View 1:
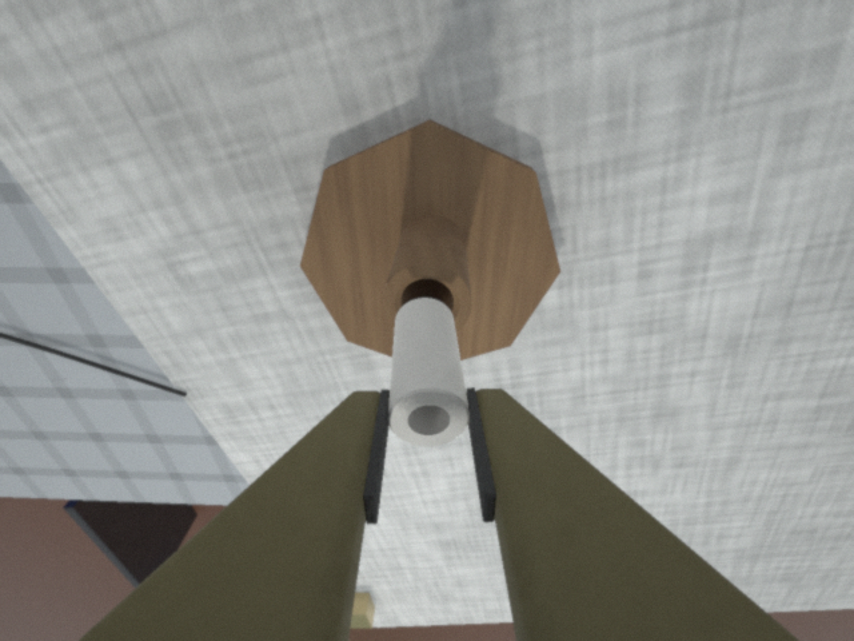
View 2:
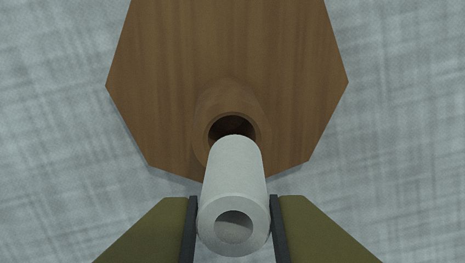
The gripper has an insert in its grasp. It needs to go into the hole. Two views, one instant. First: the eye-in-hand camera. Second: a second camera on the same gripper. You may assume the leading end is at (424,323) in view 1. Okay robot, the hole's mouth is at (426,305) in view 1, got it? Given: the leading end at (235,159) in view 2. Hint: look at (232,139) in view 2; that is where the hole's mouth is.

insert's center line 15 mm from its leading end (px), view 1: (426,370)
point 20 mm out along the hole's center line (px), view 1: (421,359)
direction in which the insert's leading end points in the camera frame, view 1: [-0.03, -0.53, 0.85]
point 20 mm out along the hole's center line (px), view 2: (238,175)
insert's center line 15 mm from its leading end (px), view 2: (234,192)
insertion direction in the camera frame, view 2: [-0.06, -0.33, 0.94]
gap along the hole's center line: 9.6 mm
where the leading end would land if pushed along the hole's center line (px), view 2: (232,144)
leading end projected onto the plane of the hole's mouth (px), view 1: (426,300)
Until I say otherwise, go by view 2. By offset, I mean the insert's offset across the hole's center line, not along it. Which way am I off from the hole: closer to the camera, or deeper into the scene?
Deeper into the scene.
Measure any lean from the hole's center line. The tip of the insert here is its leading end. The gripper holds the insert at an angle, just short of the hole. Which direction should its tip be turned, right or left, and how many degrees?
Left, 4 degrees
